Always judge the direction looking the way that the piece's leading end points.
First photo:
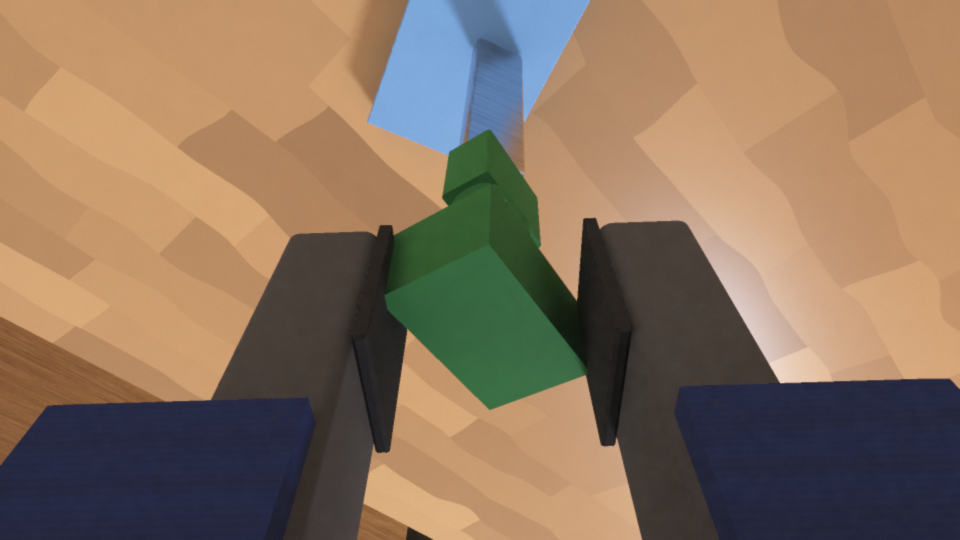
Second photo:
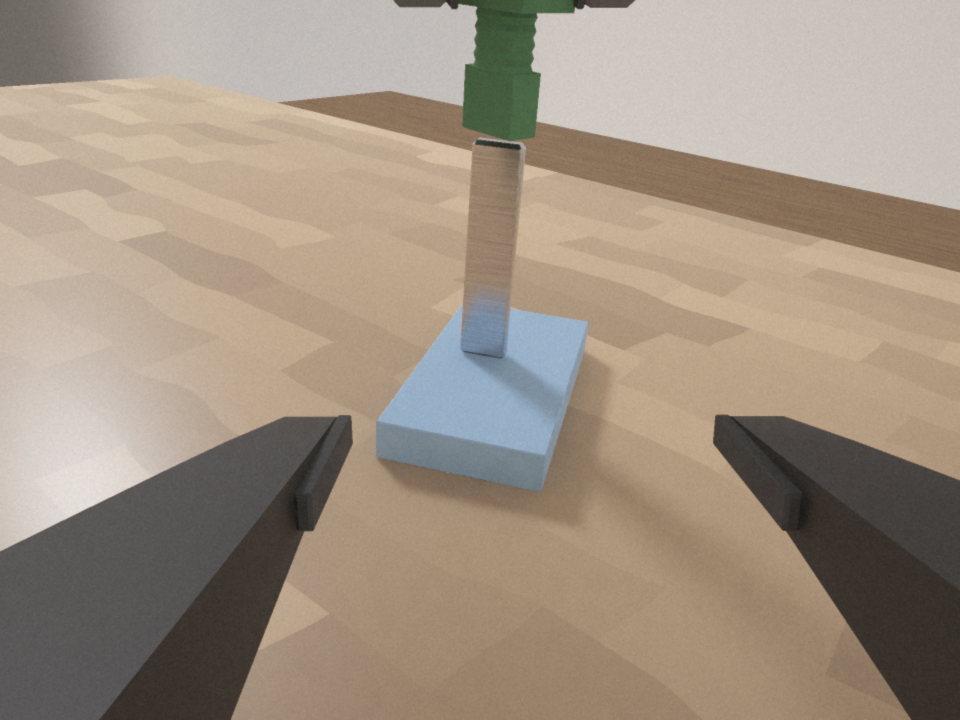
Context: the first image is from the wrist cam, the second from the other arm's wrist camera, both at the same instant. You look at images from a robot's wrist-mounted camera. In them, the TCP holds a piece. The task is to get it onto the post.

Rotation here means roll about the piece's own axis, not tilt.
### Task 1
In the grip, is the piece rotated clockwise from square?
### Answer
no
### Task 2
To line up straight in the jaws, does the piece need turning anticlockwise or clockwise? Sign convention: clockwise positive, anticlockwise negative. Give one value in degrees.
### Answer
31
